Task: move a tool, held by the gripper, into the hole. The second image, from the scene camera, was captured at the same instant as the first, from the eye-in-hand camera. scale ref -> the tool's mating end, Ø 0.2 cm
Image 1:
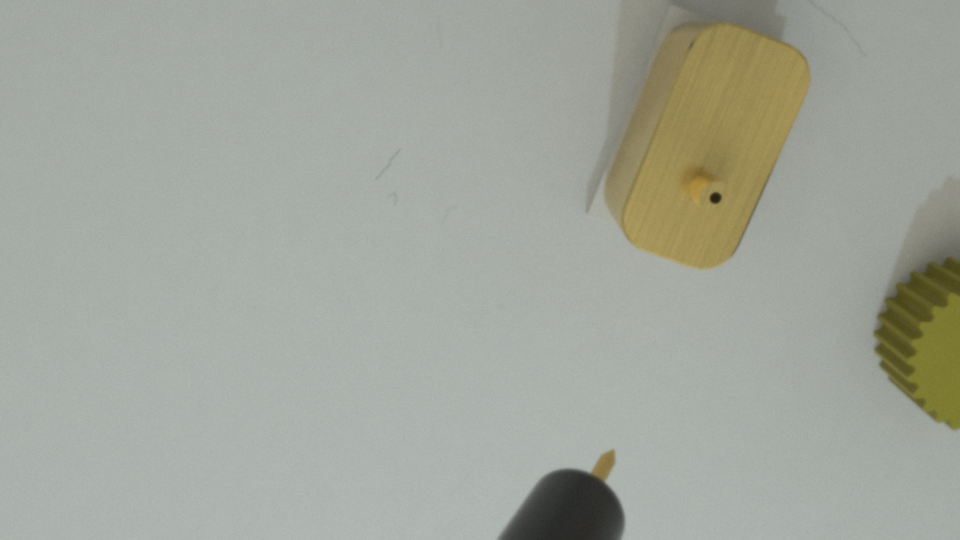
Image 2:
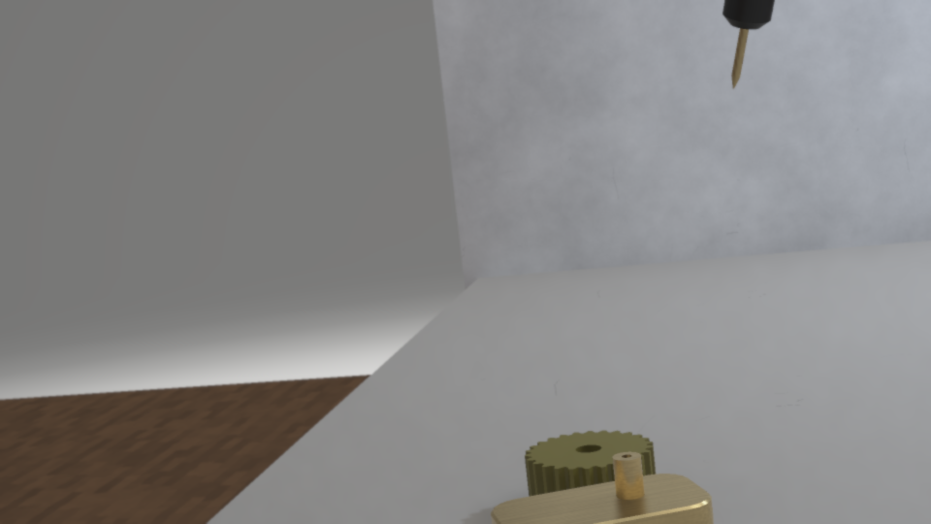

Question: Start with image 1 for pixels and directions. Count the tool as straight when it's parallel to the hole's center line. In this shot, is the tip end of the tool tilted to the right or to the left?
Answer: It's tilted to the right.
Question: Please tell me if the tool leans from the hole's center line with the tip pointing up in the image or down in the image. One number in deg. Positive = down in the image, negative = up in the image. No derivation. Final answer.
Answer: 1
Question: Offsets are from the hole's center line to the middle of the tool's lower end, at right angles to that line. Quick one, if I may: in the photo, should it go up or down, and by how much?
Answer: Up, 13.6 mm
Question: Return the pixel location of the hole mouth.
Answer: (715, 198)
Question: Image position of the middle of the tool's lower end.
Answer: (613, 450)
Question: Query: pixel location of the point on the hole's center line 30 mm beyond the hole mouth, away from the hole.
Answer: (757, 230)
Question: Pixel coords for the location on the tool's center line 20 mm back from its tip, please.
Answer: (566, 530)
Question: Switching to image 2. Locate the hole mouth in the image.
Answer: (626, 456)
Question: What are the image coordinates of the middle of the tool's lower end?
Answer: (733, 88)
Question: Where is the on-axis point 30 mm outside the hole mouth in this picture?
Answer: (615, 340)
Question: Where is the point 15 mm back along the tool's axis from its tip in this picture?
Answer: (745, 23)
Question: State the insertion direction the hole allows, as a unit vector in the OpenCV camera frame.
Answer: [0.11, 0.99, 0.13]
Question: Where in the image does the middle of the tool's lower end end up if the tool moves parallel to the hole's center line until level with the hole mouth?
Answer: (764, 469)
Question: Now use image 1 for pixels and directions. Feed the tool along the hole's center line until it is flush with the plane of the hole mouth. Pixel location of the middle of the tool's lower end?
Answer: (555, 259)
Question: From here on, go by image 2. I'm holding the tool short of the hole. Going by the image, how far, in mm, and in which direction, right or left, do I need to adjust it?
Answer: 32.6 mm, left
